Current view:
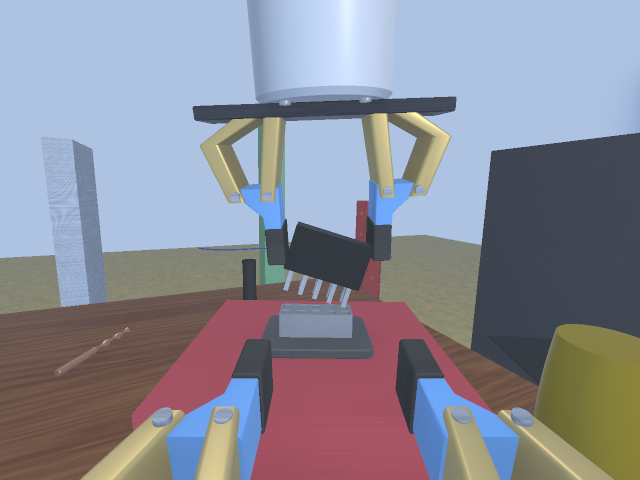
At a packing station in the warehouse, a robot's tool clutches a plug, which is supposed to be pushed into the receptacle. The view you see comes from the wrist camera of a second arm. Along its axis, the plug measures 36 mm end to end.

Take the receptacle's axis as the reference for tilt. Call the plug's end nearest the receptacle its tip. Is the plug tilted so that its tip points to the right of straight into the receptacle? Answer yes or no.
no
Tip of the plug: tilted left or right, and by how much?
Left by 17°
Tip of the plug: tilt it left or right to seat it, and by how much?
Right by 17°
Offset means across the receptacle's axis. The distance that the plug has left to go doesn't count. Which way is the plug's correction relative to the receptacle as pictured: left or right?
Right
